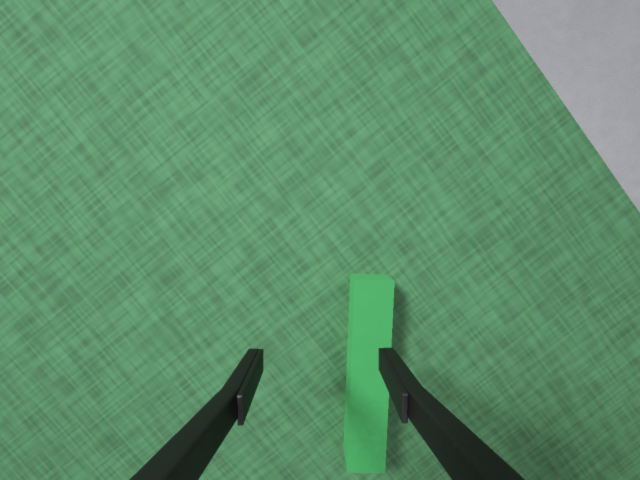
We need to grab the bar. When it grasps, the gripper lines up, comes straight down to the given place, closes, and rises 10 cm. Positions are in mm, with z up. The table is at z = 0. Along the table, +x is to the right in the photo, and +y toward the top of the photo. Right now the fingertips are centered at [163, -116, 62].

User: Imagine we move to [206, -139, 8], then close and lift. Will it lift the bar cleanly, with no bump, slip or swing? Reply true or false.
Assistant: true

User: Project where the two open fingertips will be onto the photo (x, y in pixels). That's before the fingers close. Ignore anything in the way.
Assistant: [337, 349] and [416, 348]

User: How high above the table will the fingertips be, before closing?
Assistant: 8 mm

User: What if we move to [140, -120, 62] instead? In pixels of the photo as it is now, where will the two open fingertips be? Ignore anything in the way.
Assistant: [219, 367] and [334, 366]

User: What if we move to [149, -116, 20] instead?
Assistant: [258, 326] and [343, 325]

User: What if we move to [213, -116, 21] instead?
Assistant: [349, 326] and [435, 325]

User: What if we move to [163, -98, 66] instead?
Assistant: [261, 329] and [381, 328]

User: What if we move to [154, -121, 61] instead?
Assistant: [247, 367] and [360, 366]

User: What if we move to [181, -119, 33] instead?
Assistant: [301, 338] and [394, 337]
